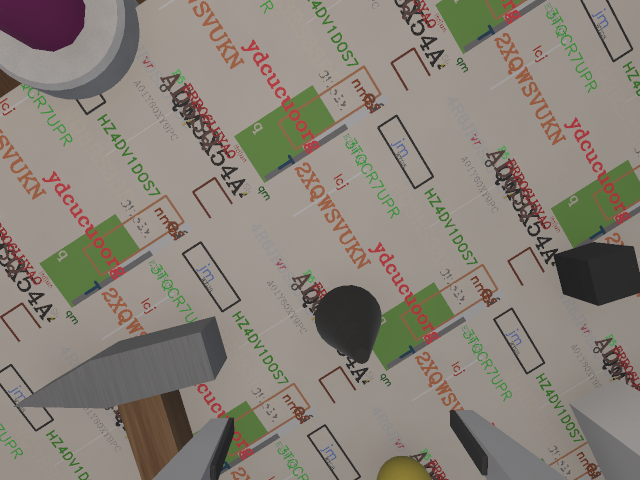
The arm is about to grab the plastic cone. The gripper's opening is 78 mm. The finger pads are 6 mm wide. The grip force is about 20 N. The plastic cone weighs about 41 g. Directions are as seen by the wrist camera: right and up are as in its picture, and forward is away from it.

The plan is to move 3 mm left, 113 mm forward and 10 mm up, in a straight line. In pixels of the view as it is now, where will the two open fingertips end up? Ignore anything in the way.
(271, 321) and (383, 318)

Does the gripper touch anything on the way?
Yes

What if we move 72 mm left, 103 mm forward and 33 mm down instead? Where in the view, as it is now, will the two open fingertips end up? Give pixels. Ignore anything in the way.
(165, 389) and (283, 386)

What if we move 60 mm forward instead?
(262, 363) and (407, 359)
